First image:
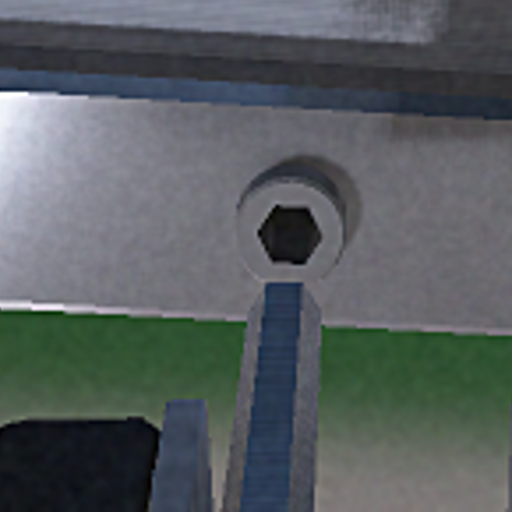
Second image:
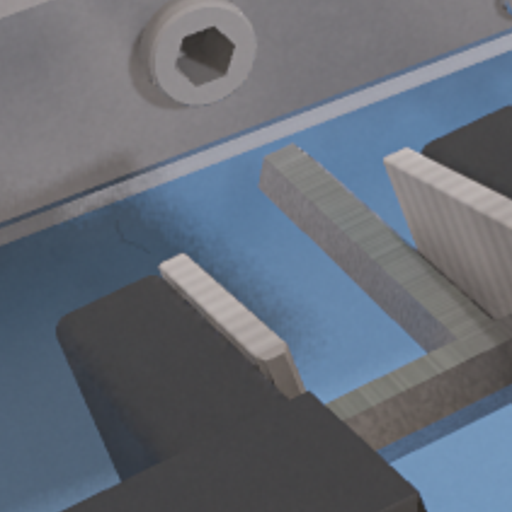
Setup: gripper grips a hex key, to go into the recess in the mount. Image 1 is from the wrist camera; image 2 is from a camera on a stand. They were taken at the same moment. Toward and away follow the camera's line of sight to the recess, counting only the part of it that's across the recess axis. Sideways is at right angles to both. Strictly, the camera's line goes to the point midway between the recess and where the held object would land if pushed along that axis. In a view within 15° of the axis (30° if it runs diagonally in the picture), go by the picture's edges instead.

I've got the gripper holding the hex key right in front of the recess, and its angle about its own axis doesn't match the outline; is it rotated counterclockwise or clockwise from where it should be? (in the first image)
It's rotated 4.4° counterclockwise from where it should be.

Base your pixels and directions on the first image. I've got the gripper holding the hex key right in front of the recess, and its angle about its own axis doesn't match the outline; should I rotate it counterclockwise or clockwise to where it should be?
Rotate it 4.4° clockwise.

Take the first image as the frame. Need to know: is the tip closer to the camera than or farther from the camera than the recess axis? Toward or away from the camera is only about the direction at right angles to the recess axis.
closer

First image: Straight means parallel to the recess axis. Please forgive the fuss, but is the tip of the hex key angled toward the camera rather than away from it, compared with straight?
Yes

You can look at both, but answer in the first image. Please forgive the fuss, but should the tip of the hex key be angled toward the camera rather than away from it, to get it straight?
No
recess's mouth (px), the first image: (290, 235)
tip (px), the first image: (285, 309)
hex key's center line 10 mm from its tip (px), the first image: (277, 398)
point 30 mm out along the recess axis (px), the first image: (272, 436)
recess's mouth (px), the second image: (204, 56)
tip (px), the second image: (285, 172)
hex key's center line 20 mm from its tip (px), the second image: (372, 253)
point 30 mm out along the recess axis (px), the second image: (324, 185)
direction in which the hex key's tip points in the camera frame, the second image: [-0.27, -0.34, 0.90]
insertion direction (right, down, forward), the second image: [-0.30, -0.42, 0.86]
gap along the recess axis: 20 mm
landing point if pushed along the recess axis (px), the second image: (210, 88)
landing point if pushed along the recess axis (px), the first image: (294, 198)

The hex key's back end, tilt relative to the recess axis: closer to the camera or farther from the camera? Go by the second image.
closer
